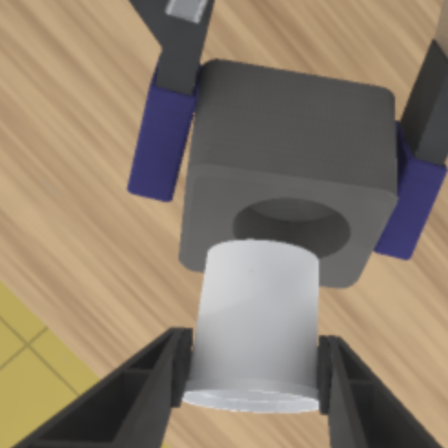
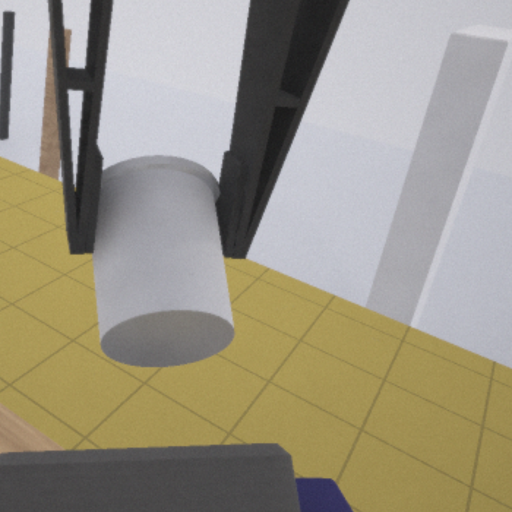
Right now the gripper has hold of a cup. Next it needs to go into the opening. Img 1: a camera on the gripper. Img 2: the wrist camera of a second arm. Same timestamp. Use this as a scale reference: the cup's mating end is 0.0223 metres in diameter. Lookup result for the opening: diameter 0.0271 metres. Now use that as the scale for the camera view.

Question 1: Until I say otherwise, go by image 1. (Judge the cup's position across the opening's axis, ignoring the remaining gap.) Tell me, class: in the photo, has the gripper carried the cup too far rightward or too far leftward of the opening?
It has carried it too far leftward.
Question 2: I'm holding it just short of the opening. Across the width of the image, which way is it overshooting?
To the left.
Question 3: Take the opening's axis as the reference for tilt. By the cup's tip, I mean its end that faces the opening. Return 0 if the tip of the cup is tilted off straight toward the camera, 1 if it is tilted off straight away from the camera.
0
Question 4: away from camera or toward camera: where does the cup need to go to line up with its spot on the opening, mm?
away from camera, 14.3 mm
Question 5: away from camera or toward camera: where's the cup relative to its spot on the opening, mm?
toward camera, 14.3 mm
